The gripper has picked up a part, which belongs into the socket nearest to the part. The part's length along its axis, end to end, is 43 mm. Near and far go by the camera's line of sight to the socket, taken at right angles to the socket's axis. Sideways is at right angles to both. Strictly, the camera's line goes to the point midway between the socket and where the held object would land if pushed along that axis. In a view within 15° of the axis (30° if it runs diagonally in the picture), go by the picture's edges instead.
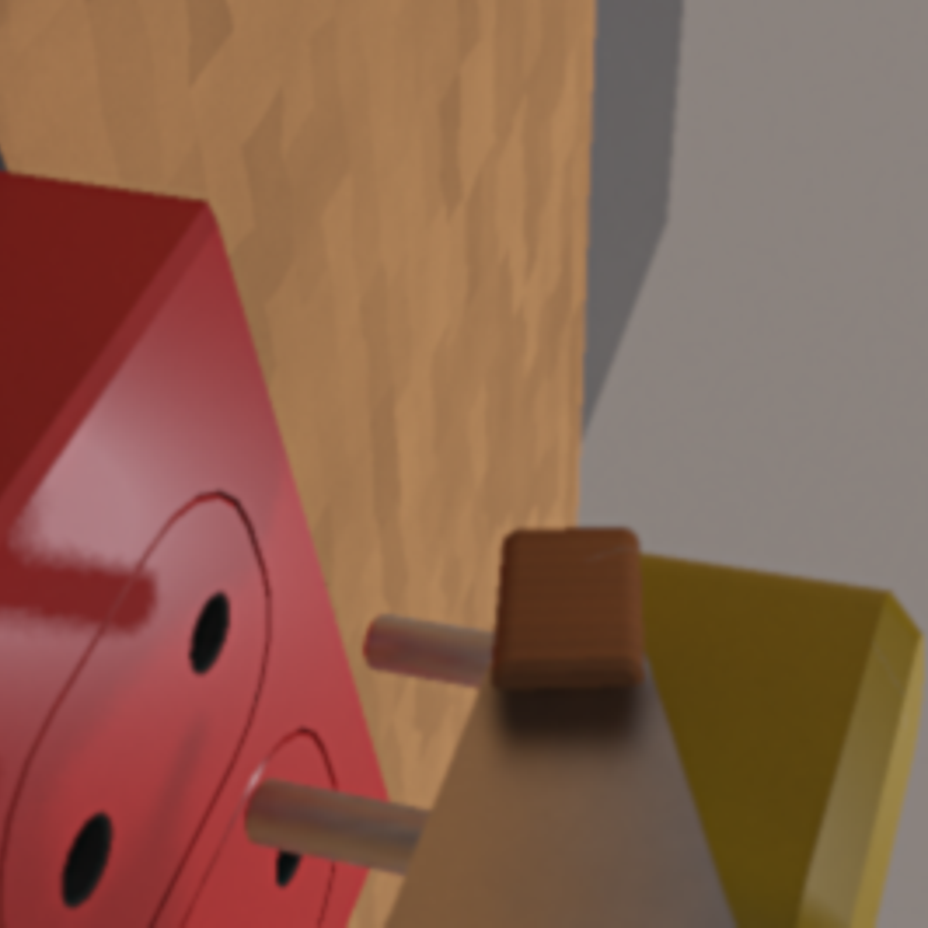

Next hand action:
Swing the part's back end 3° farther from the camera, pivoting on its tip. Turn it 18° counterclockwise, as seen from its back end. Move the part 4 mm down in the image and 2 mm closer to the camera. Then slide it straight in.
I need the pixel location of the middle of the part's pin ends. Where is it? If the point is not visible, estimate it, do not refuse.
[317, 719]
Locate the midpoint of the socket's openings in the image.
[152, 740]
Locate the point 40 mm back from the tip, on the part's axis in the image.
[840, 818]
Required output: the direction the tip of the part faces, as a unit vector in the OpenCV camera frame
[-0.96, -0.08, 0.26]
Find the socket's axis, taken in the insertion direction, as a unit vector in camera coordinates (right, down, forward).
[-0.97, -0.12, 0.23]
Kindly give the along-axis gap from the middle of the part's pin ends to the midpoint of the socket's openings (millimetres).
11 mm
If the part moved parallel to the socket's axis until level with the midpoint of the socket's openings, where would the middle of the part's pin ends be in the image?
[181, 689]
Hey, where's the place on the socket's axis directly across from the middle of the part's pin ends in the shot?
[292, 772]
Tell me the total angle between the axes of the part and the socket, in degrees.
3°
